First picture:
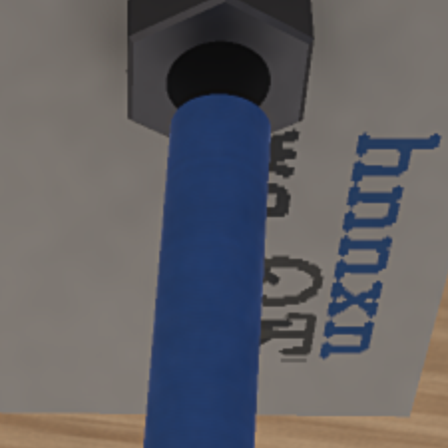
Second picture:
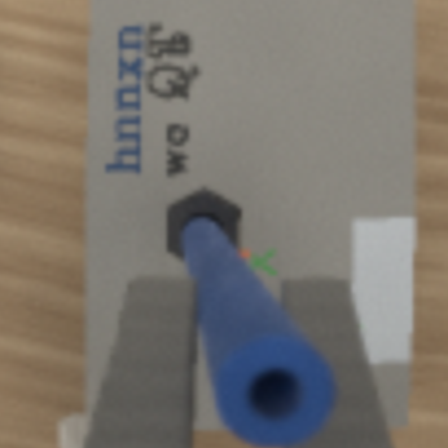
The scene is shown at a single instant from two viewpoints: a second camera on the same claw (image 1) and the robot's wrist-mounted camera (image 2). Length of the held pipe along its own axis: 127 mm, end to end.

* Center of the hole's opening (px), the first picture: [218, 83]
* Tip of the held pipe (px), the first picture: [220, 129]
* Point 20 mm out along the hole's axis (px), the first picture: [225, 278]
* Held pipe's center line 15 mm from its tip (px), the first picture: [209, 293]
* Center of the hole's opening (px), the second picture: [203, 232]
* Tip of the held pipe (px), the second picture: [201, 238]
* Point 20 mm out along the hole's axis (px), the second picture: [198, 254]
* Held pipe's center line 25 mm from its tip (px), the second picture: [207, 250]
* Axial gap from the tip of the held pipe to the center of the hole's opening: 5 mm
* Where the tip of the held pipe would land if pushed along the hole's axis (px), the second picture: [202, 233]
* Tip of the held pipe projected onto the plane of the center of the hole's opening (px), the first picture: [218, 82]

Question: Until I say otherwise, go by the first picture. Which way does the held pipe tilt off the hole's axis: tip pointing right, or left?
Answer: Right

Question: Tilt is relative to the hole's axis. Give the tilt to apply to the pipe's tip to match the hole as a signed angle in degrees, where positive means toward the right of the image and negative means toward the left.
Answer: -5°

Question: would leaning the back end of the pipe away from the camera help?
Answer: no

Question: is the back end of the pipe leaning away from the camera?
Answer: yes

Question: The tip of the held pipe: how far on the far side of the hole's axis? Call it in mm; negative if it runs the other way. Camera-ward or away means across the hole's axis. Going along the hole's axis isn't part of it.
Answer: 0

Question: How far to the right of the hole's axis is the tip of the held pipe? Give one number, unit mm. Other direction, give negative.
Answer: 0

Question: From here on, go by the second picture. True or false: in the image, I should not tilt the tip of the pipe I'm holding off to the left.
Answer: True
